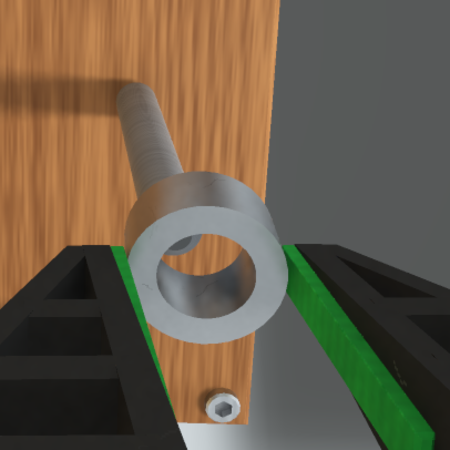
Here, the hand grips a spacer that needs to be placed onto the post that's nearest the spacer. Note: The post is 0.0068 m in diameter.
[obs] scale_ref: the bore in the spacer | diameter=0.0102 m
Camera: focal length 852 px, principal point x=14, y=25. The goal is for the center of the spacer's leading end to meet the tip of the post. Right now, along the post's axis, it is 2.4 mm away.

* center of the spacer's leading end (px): x=198, y=236
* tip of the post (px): x=175, y=235
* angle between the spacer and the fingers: 9°
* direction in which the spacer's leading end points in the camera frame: [0.10, -0.30, 0.95]
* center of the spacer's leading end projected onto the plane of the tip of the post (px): x=194, y=226
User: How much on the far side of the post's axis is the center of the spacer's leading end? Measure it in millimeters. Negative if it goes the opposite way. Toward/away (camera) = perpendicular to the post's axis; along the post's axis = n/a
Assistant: -0.5
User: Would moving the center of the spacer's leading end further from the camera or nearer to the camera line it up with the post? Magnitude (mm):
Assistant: further, 0.5 mm
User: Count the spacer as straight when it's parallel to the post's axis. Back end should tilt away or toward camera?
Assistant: toward
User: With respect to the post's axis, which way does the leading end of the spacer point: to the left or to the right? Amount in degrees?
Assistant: right, 5°
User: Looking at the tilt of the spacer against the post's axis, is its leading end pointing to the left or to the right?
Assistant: right
